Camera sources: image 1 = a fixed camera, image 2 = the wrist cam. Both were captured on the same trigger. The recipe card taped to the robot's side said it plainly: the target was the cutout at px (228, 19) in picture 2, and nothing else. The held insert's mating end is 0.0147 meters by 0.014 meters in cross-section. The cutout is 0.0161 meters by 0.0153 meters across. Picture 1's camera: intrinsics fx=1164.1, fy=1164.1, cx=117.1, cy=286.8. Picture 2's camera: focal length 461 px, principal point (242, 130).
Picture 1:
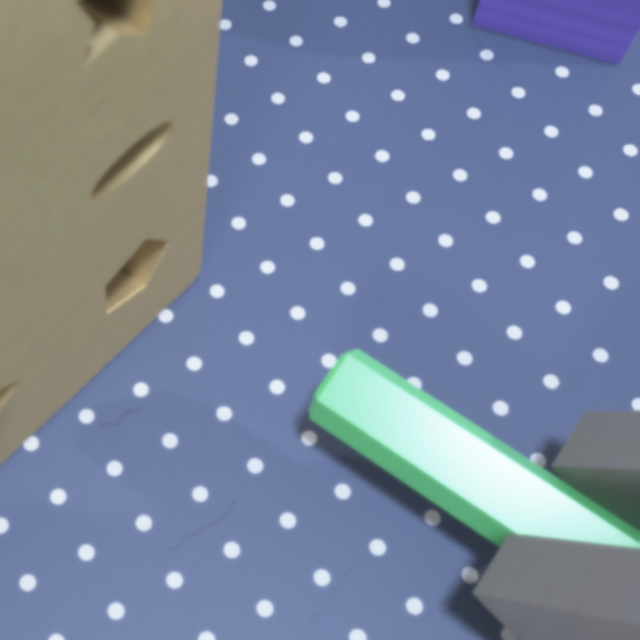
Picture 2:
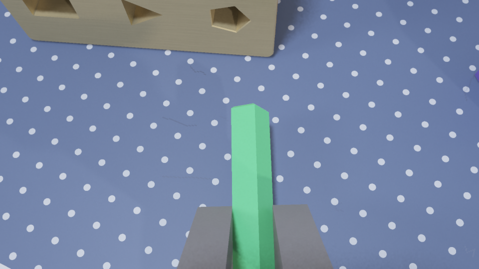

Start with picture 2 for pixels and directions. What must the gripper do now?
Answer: Swing the held insert's tail end 6.8° left, pivoting on its tip. Move the held insert 12 mm left and 7 mm toward the camera. Then guide it straight in.
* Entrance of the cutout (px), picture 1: (135, 273)
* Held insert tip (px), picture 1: (328, 378)
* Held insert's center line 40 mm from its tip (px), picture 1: (537, 516)
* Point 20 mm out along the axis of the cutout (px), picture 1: (222, 346)
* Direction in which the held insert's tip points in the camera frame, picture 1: [-0.79, -0.54, 0.29]
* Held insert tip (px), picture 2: (248, 110)
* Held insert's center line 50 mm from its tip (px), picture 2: (251, 244)
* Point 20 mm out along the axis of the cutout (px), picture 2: (222, 62)
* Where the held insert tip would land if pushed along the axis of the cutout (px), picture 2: (256, 33)
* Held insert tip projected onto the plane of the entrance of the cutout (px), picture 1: (178, 255)
